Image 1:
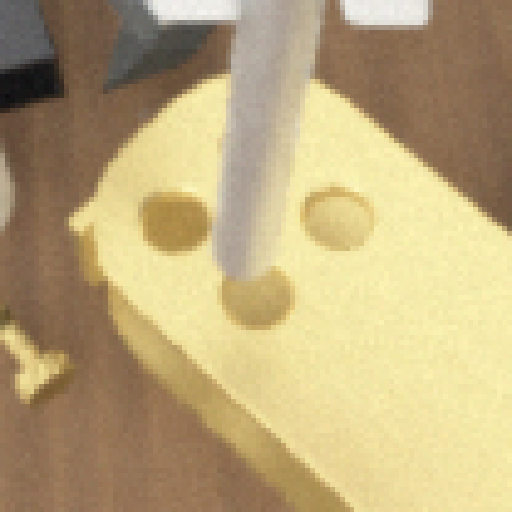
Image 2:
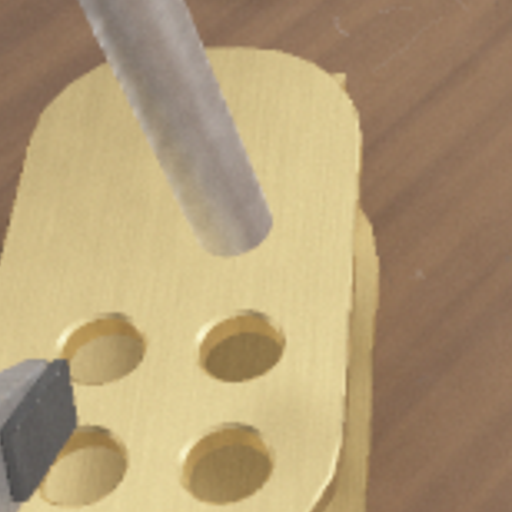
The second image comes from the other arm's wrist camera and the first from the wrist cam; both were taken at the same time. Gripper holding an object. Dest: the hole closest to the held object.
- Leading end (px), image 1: x=243, y=250
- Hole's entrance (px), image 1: x=258, y=293
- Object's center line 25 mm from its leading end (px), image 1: x=258, y=154
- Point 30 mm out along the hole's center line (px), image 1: x=257, y=210
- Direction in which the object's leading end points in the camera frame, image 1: [-0.18, 0.55, 0.81]
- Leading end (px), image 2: x=234, y=226
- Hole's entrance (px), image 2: x=239, y=345
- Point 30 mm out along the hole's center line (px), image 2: x=193, y=184
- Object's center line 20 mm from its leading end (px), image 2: x=176, y=98
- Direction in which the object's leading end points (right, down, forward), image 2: [0.13, 0.54, 0.83]
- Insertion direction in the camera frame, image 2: [0.01, 0.55, 0.84]
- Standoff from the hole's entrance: 22.4 mm
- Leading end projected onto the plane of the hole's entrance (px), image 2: x=264, y=342
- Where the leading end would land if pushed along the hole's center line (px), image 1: x=245, y=309
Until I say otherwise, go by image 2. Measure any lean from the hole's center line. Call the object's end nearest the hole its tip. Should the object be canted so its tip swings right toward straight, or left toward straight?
Left
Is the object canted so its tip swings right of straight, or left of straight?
Right
